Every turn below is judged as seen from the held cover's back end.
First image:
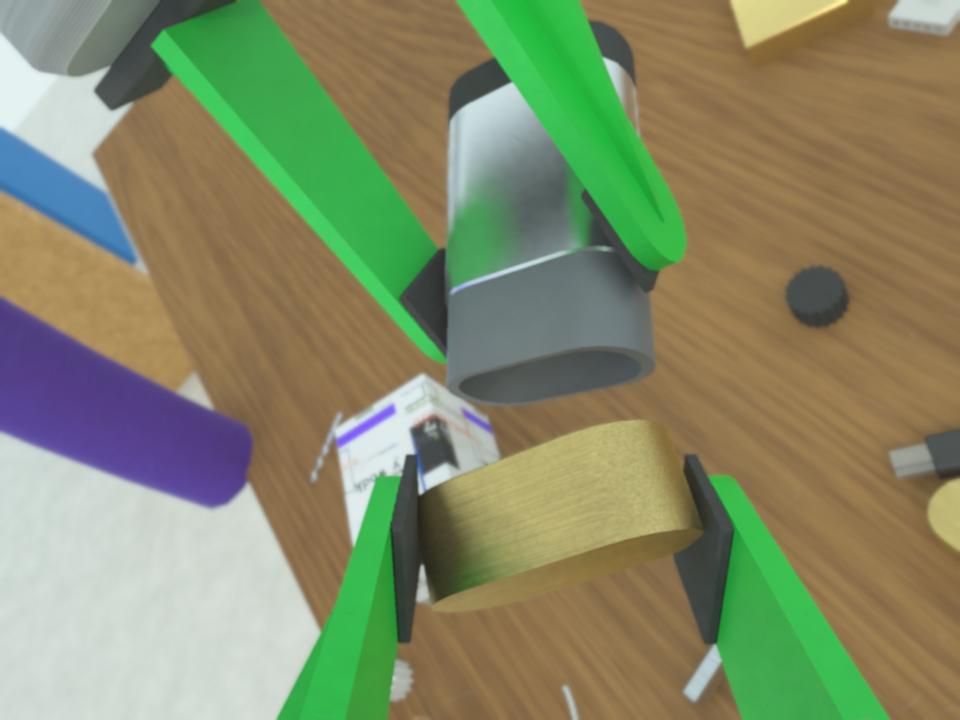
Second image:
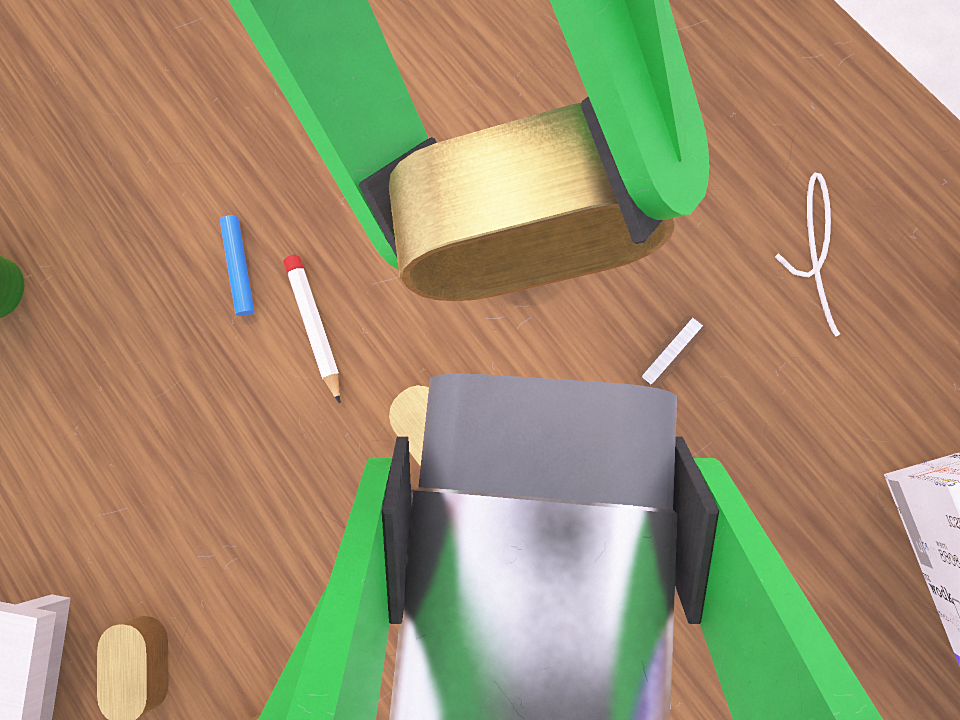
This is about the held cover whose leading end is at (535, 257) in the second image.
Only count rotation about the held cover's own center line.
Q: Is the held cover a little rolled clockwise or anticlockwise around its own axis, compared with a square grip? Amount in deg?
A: anticlockwise, 27°
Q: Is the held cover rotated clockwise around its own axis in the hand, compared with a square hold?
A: no
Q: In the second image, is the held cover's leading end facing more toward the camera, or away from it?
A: toward
